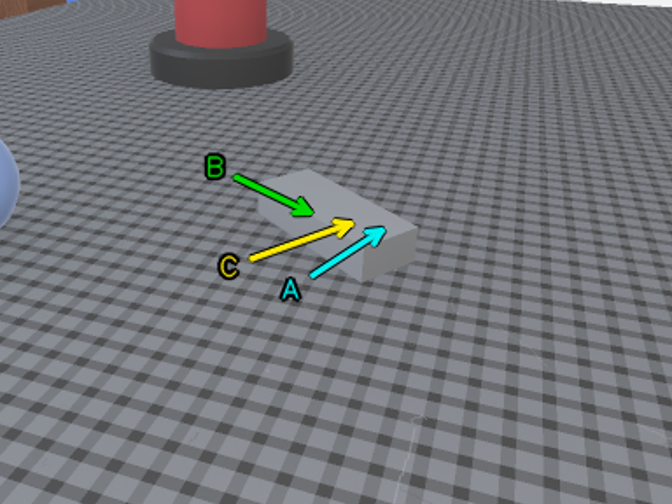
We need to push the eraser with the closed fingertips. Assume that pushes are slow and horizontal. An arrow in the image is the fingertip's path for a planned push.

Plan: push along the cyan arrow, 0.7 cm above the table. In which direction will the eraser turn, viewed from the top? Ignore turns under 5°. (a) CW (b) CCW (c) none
b

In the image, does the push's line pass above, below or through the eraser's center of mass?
Below it

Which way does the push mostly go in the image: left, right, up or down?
right

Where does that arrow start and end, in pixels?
From (312, 275) to (382, 230)
